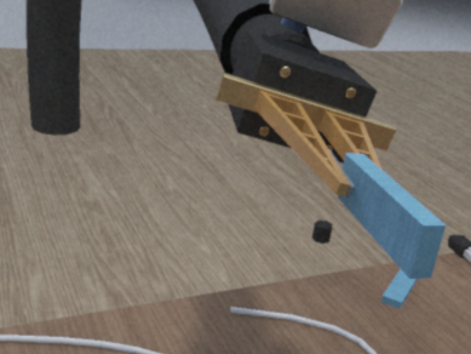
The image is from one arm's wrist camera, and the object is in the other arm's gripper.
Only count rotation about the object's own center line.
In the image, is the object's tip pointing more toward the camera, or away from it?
toward

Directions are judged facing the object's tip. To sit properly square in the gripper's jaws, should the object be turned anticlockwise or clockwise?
clockwise

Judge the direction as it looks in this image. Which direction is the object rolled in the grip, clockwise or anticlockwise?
anticlockwise
